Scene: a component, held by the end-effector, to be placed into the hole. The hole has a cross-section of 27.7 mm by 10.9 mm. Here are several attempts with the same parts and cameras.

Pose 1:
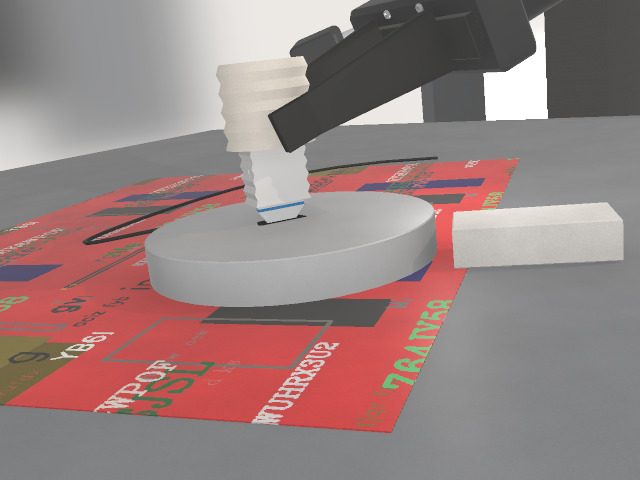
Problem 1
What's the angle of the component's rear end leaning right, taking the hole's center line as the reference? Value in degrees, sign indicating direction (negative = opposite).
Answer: 0
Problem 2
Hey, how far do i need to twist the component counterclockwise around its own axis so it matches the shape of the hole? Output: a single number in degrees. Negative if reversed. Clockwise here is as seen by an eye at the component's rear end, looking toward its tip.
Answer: 0
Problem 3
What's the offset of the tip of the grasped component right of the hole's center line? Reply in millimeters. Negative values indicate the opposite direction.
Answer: 0.0
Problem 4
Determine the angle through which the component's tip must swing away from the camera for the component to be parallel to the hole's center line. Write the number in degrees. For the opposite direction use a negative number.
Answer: 0
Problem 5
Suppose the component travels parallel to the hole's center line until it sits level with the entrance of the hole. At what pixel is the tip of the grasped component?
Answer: [280, 219]

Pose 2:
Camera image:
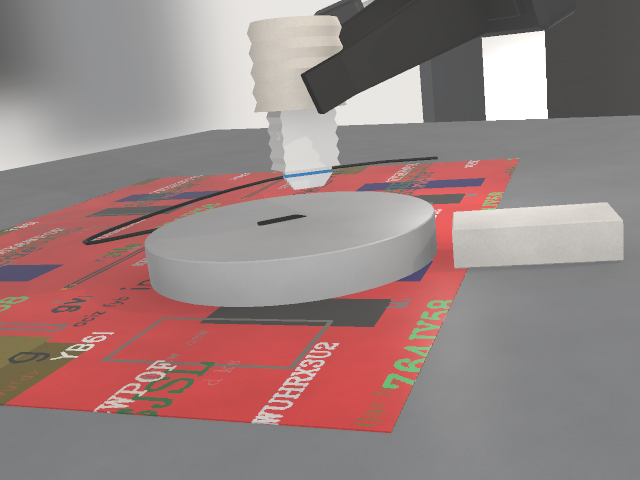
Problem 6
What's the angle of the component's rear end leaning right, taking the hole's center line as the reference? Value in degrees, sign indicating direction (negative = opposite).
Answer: 2
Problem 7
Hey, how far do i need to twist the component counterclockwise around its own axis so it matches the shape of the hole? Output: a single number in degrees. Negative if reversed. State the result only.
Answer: -1
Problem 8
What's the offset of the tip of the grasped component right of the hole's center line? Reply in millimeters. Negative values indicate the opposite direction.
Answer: 15.8
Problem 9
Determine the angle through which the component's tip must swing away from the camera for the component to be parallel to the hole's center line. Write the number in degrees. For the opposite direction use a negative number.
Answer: 2
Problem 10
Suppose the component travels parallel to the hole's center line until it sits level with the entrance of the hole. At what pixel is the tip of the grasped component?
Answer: [310, 220]

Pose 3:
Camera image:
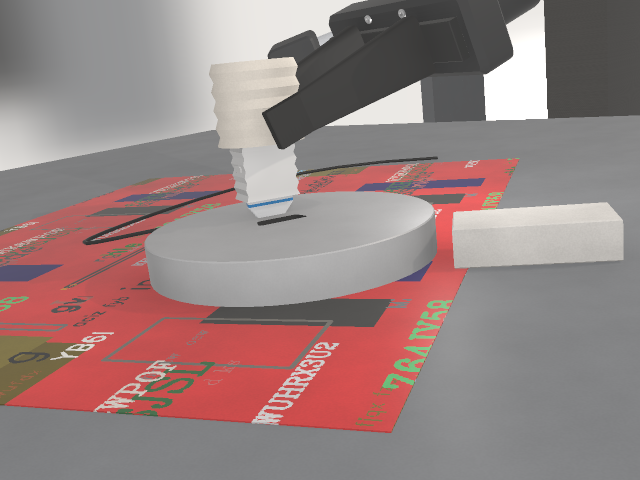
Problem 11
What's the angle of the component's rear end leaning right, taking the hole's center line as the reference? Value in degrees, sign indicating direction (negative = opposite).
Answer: 1
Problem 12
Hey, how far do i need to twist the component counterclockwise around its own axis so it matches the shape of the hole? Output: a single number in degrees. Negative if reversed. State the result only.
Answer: -2
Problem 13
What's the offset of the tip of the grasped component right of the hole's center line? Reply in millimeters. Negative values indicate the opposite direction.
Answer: -5.4
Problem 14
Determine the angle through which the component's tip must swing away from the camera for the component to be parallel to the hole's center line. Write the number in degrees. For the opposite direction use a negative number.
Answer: 0
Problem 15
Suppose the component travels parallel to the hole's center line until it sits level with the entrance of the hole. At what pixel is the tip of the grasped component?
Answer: [269, 215]

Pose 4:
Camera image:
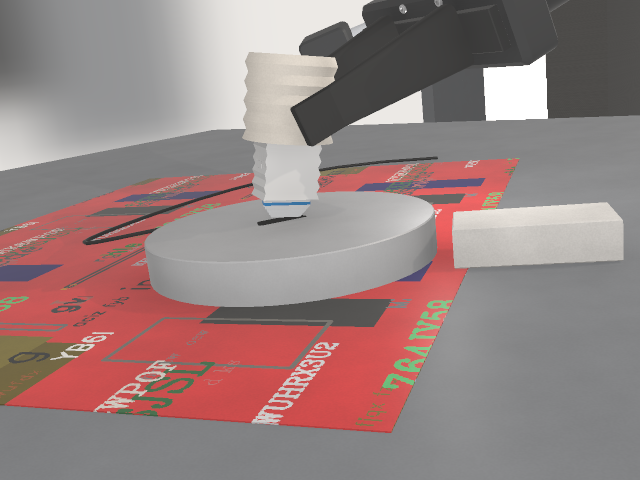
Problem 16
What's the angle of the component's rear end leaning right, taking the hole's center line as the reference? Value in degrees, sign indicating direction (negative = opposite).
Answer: 10
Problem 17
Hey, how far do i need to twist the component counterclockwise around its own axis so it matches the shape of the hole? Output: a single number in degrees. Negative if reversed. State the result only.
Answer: 0
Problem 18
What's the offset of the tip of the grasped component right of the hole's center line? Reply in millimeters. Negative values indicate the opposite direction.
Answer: 2.1
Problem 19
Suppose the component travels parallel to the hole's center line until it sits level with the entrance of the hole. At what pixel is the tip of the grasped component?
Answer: [284, 220]
